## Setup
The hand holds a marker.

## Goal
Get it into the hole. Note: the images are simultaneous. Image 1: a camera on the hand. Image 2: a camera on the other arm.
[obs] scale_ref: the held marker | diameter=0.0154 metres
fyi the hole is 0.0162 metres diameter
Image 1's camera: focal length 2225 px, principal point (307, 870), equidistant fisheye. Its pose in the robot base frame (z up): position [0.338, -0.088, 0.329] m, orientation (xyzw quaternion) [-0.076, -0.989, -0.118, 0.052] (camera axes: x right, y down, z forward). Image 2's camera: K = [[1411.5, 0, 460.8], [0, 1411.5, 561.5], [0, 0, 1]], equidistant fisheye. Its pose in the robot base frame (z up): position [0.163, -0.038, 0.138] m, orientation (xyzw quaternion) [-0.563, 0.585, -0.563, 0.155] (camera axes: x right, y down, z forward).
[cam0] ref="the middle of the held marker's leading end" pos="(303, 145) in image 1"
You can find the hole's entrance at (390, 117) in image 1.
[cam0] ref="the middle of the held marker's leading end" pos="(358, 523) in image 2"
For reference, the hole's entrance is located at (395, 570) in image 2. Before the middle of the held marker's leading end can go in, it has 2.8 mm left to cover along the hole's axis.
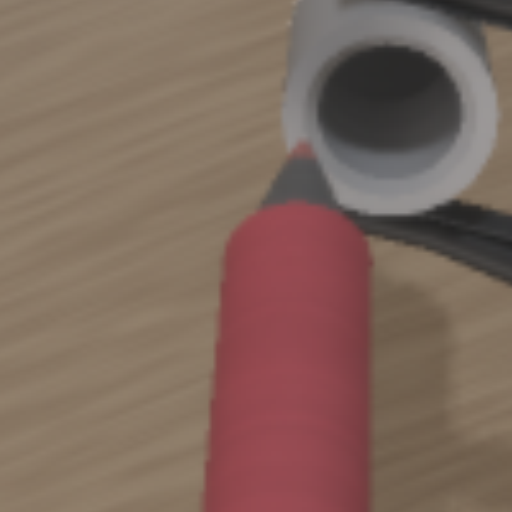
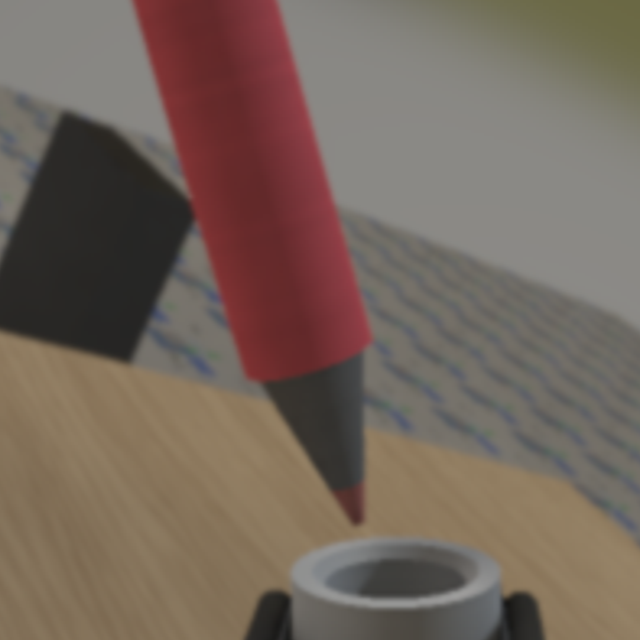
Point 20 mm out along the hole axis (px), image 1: (392, 179)
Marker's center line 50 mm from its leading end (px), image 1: (289, 450)
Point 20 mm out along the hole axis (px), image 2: (395, 398)
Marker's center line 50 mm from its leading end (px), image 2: (237, 115)
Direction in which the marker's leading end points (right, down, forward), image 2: [0.25, 0.89, 0.38]
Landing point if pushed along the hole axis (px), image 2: (358, 545)
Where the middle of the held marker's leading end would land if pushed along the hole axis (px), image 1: (304, 136)

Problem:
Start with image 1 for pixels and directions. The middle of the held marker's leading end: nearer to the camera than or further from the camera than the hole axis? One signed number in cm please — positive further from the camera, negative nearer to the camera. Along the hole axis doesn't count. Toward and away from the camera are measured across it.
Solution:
0.3

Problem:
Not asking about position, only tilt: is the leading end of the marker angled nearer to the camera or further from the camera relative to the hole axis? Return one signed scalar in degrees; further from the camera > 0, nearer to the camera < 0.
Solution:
-15

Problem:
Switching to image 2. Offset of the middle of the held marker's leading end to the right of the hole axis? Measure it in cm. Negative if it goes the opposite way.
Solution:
-0.4

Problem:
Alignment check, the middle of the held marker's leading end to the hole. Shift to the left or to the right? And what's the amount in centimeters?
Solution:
Right, 0.4 cm
